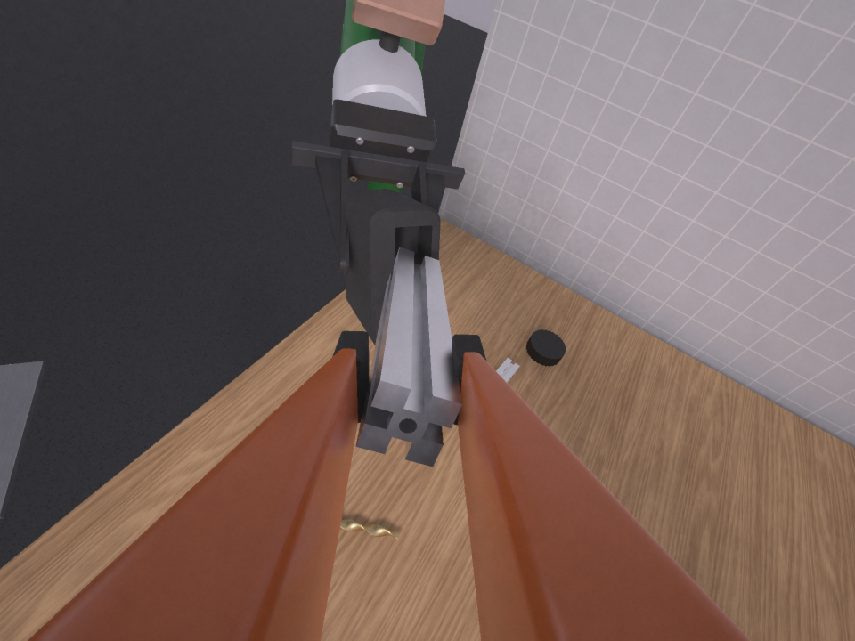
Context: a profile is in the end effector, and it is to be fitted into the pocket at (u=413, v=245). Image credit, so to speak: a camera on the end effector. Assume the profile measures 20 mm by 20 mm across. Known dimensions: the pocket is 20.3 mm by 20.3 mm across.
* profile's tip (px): x=412, y=272
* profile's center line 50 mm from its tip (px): x=411, y=313
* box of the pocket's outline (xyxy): [395, 225, 432, 265]
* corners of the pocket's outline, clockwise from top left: x=395, y=227, x=432, y=225, x=430, y=262, x=395, y=265
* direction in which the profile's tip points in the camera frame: [-0.02, -0.41, 0.91]
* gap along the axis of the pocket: 21.4 mm
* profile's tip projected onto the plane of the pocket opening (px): x=398, y=260
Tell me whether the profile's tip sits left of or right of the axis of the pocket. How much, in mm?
left, 8.7 mm
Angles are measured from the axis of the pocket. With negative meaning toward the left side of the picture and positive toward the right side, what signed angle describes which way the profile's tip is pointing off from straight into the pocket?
+21°
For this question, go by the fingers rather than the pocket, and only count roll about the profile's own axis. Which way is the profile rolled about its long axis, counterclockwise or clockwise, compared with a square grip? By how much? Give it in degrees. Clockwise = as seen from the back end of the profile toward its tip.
clockwise, 17°
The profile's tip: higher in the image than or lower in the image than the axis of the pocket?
lower
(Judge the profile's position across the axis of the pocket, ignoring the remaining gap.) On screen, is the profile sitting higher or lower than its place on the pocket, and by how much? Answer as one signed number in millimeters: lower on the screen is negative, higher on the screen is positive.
-7.0 mm
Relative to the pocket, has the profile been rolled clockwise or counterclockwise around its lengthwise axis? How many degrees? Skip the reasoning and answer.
clockwise, 18°
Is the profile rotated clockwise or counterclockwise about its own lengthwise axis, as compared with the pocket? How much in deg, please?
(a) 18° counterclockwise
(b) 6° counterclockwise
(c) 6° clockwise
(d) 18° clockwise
d
